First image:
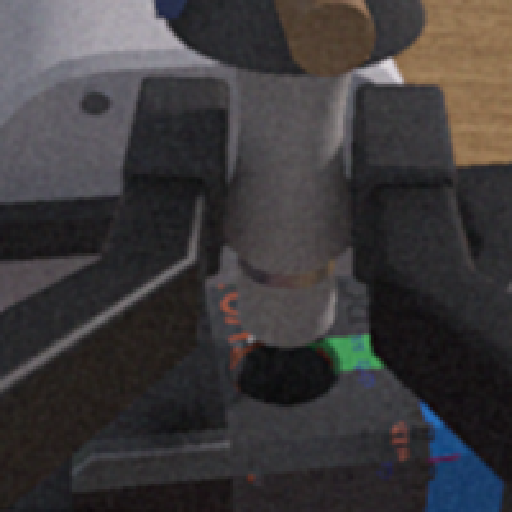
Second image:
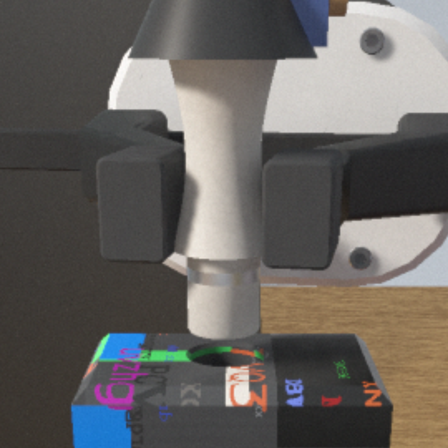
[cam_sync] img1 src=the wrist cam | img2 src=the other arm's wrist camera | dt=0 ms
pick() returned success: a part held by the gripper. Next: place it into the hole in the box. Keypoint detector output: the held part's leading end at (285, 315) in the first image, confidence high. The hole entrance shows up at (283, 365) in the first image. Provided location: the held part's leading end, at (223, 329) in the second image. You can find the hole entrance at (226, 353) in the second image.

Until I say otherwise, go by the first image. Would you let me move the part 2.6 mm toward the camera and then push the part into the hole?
Yes. It's already straight, so go ahead.
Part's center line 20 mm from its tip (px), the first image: (289, 158)
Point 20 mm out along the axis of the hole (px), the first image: (288, 211)
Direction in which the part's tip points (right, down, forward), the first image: [-0.02, 0.89, 0.46]
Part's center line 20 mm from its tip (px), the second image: (223, 190)
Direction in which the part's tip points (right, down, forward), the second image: [0.00, 0.92, 0.39]
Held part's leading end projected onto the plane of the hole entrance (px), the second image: (224, 359)
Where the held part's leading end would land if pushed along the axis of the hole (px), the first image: (283, 348)
